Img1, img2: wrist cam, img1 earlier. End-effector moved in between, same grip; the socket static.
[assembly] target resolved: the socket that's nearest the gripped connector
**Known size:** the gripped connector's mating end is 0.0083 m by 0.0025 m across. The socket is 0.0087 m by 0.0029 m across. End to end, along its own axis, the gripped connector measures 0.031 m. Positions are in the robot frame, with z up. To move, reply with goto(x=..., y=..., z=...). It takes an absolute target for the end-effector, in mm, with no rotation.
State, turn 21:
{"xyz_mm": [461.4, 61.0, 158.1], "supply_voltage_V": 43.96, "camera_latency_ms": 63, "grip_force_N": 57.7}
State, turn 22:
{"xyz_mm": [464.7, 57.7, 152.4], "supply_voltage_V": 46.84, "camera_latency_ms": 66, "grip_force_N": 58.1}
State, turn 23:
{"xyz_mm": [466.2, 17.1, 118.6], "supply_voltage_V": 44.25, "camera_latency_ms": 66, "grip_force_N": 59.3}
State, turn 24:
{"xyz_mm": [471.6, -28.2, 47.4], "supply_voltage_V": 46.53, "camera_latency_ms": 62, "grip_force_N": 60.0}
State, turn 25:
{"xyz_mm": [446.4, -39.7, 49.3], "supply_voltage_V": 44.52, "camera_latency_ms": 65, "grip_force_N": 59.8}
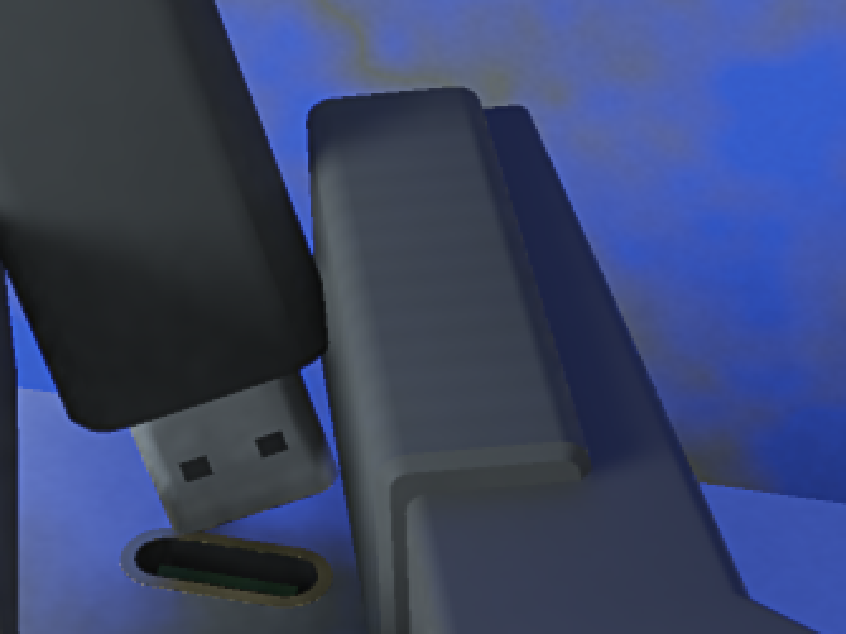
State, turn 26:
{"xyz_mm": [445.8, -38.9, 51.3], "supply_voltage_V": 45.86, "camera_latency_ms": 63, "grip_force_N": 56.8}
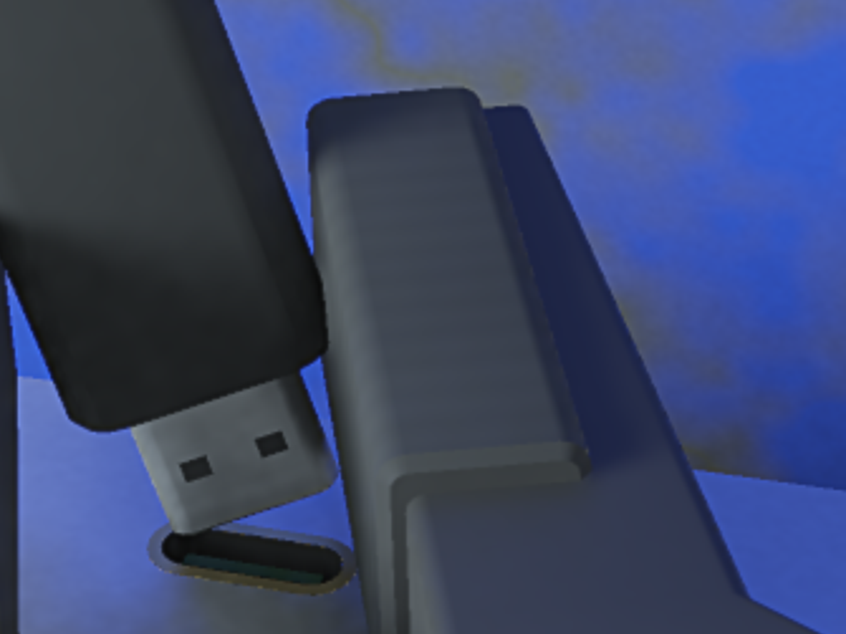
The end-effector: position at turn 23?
[466.2, 17.1, 118.6]
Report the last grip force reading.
56.8 N
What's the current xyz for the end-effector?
[445.8, -38.9, 51.3]
